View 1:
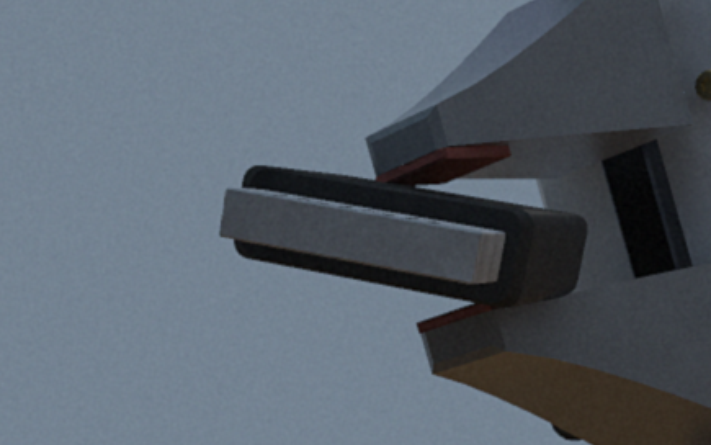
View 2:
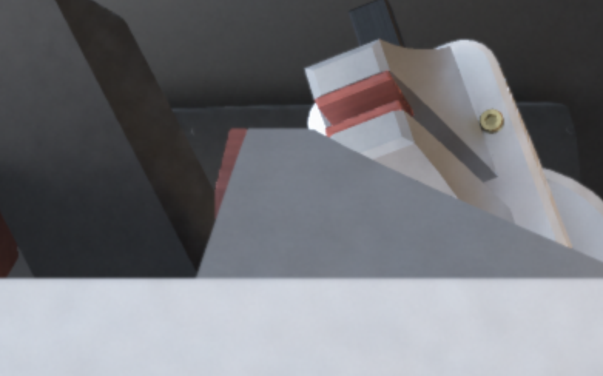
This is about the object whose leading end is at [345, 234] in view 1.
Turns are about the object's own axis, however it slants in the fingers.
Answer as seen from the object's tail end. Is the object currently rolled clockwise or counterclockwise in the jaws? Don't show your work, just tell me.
counterclockwise
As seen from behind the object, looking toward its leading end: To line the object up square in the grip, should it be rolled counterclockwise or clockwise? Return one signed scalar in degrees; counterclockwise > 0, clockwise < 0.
-27.6
